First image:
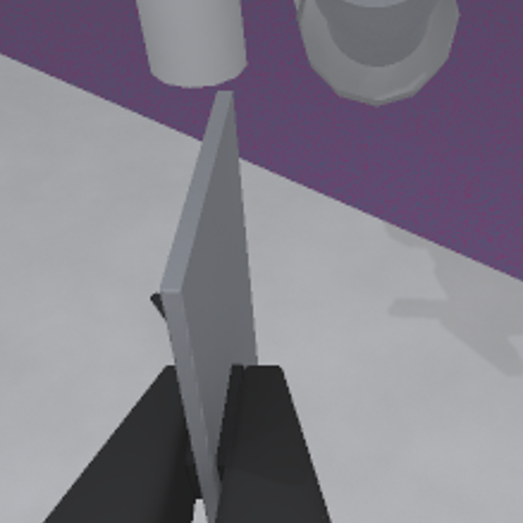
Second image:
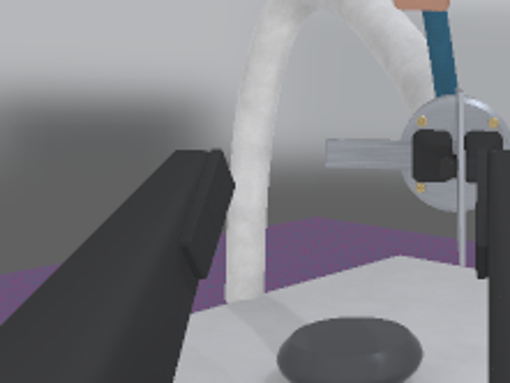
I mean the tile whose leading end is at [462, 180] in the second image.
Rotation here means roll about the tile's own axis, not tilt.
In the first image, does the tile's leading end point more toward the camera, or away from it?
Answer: away
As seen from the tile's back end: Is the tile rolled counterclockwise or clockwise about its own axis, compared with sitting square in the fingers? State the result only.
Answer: clockwise
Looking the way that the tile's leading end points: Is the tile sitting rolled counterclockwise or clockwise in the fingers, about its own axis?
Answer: clockwise
